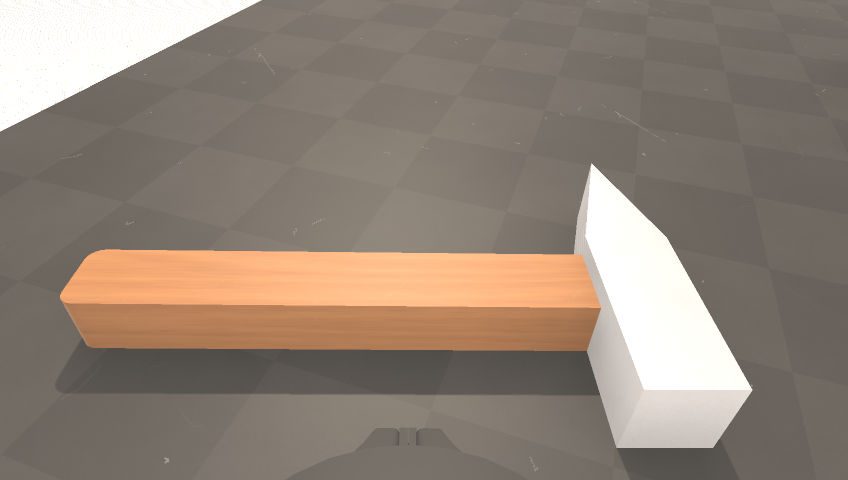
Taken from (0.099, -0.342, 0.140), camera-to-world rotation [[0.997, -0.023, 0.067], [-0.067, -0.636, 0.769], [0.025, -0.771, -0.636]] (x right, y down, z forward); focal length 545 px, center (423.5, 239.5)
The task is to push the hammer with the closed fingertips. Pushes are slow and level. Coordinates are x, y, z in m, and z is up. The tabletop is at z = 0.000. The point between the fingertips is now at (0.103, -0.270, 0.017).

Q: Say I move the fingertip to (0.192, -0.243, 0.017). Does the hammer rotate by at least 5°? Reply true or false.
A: true
